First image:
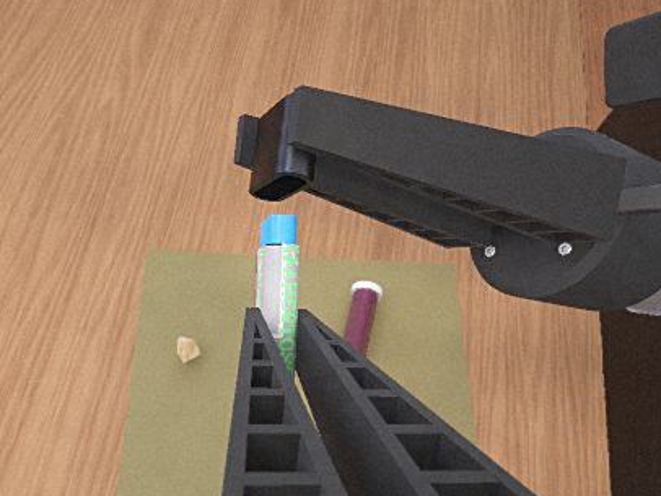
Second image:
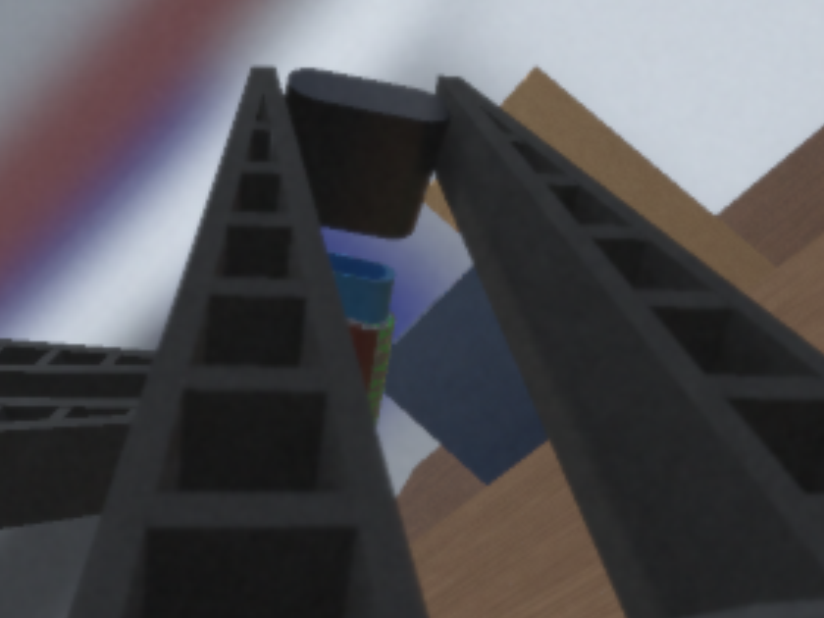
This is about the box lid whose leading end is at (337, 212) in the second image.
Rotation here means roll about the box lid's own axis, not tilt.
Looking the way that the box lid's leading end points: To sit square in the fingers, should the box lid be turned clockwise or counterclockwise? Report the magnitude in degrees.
Counterclockwise, 5°

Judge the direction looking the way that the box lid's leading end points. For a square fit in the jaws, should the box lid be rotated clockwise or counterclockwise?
Counterclockwise
